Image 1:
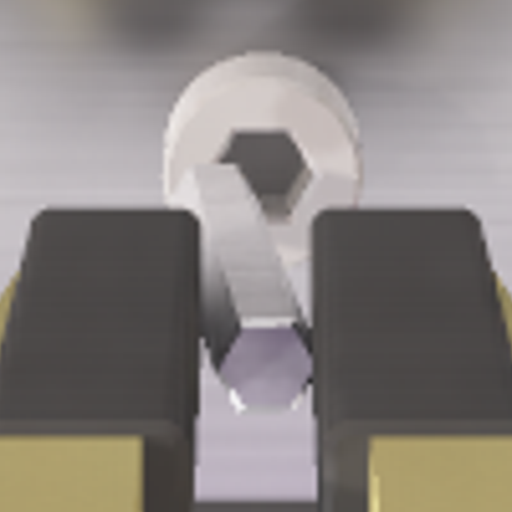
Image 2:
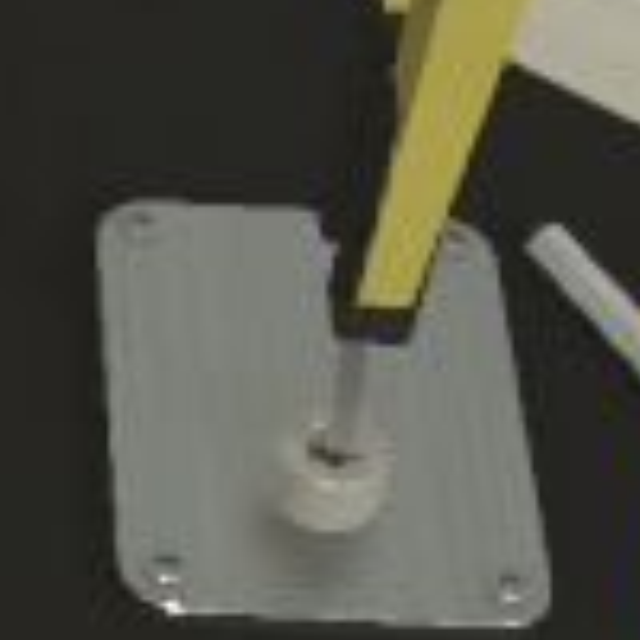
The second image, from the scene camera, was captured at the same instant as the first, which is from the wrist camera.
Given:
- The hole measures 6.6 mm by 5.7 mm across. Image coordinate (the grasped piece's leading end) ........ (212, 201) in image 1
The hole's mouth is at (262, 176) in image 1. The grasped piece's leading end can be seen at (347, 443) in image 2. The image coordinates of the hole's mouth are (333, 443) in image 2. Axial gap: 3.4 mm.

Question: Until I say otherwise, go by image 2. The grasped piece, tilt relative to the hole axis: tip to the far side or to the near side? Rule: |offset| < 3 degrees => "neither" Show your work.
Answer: If it were straight, the grasped piece would be seen about 45° from end-on
It's seen about 50° from end-on
Its rear end leans 50 - 45 = 5° to the far side, so its tip points to the near side
=> near side

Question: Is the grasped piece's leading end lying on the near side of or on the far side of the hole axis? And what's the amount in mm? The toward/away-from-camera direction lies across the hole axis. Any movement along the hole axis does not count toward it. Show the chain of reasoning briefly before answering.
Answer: Image 2: tip at (347, 443), hole at (333, 443)
Image 1: tip at (212, 201), hole at (262, 176)
Let g be the gap along the axis, d the offset away from image 2's camera, and s the offset to the right in image 2
s ≈ 1.5 mm
In image 2 it looks 0.3 mm out along the axis: 0.71 g + 0.71 d = 0.3
In image 1 it looks -3.2 mm across the axis (right is positive): 0.97 d - 0.25 s = -3.2
Solving: g = 3.3 mm, d = -2.9 mm
=> near side, 2.9 mm

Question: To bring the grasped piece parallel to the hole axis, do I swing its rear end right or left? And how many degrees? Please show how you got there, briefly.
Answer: Tip at (347, 443)
10 mm back along its center line: (358, 375)
If it were straight, that would be at (360, 381)
The difference has a component of 3.4 px left
At about 9.05 px/mm, that's 3.4 / 9.05 = 0.4 mm
Its rear end leans asin(0.4 / 10) = 2° that way, so its tip points right
=> right, 2 degrees

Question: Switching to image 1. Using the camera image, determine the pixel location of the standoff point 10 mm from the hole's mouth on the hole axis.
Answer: (263, 216)

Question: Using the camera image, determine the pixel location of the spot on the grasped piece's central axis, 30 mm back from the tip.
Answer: (256, 332)

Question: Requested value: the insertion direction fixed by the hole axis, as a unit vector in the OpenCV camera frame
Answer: [0.00, -0.27, 0.96]

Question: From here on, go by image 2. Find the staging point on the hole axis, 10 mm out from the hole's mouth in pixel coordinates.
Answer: (346, 382)

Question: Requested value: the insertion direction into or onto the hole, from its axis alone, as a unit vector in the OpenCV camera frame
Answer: [-0.05, 0.75, 0.66]

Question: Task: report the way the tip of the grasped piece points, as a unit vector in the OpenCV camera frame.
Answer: [-0.03, 0.81, 0.59]

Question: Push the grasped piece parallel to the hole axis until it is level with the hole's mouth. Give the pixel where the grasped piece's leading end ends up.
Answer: (342, 463)

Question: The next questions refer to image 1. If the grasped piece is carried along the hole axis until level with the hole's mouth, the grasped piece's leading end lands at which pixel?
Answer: (213, 188)

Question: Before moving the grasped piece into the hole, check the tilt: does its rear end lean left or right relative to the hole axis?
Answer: right

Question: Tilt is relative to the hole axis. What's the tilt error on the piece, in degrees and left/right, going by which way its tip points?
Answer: 5° left

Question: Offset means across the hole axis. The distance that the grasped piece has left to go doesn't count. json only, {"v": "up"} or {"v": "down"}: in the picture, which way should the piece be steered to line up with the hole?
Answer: {"v": "up"}

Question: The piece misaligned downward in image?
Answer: Yes
